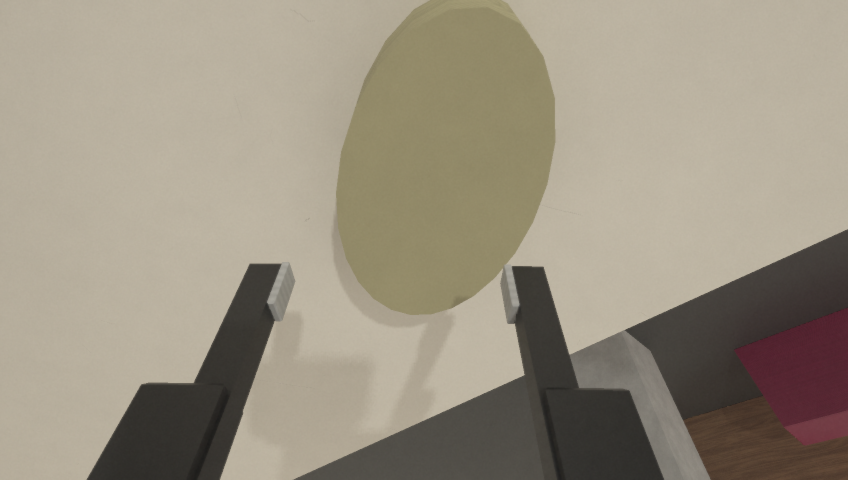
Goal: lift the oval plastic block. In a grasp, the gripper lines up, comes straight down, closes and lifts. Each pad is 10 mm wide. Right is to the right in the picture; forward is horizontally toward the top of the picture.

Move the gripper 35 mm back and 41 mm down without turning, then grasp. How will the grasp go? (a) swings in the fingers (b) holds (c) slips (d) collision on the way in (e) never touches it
d
